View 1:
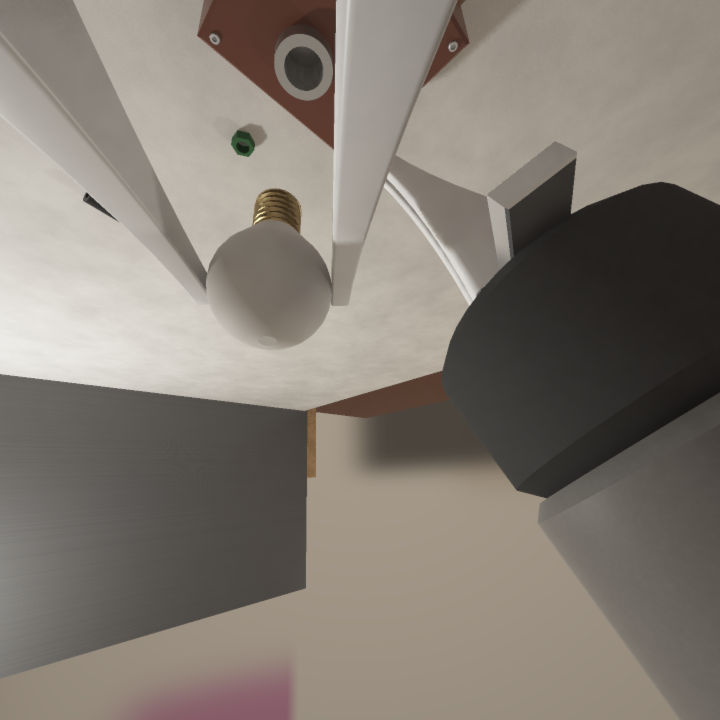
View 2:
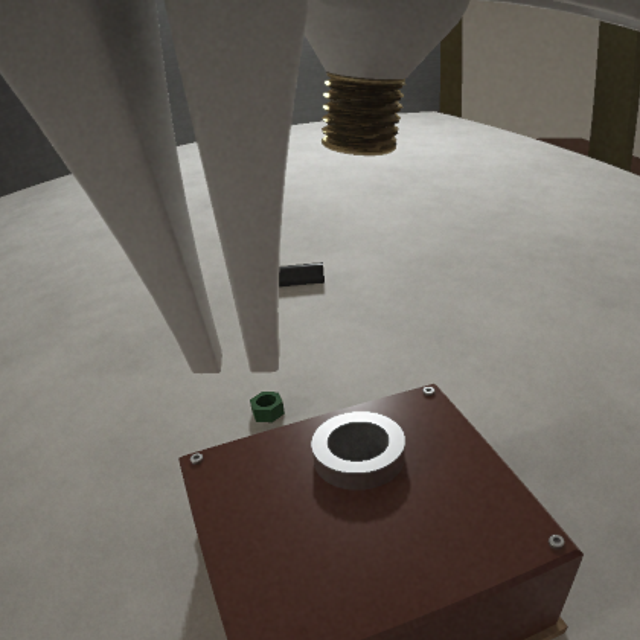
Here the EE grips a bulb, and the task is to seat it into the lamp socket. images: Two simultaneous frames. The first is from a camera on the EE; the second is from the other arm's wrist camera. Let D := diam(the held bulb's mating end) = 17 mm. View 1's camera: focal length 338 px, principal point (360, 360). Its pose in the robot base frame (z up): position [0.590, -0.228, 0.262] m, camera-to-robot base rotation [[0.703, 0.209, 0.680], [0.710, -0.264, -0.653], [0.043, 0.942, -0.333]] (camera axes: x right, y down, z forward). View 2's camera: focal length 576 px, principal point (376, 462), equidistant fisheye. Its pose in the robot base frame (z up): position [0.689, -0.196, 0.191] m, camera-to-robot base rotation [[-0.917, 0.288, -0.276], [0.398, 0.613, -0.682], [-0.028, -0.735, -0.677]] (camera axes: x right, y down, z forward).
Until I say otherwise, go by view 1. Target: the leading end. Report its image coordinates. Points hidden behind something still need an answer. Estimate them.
(278, 207)
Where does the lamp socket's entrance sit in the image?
(304, 69)
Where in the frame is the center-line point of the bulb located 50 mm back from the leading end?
(269, 318)
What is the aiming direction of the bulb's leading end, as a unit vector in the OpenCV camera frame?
[-0.06, -0.88, 0.47]
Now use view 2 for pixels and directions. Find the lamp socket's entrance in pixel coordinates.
(358, 440)
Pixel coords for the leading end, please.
(358, 146)
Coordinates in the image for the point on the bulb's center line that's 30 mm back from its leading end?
(372, 14)
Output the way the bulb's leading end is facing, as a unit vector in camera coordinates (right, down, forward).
[-0.11, 0.68, 0.72]
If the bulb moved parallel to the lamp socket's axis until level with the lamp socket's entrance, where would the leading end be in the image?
(370, 422)
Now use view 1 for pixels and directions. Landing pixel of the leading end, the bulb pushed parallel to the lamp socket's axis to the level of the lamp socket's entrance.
(285, 69)
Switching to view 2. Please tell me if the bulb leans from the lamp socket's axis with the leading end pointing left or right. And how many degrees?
left, 7°
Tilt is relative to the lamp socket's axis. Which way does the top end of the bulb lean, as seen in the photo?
Right
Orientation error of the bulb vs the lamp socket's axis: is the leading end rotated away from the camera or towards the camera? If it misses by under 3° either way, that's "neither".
away
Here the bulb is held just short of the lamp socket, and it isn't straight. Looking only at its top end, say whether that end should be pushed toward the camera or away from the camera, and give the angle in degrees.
Away from the camera, 4°
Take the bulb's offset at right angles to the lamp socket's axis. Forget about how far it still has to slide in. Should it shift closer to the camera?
Yes
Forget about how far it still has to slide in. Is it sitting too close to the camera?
No
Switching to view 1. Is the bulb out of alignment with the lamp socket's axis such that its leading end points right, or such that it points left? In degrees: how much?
right, 1°
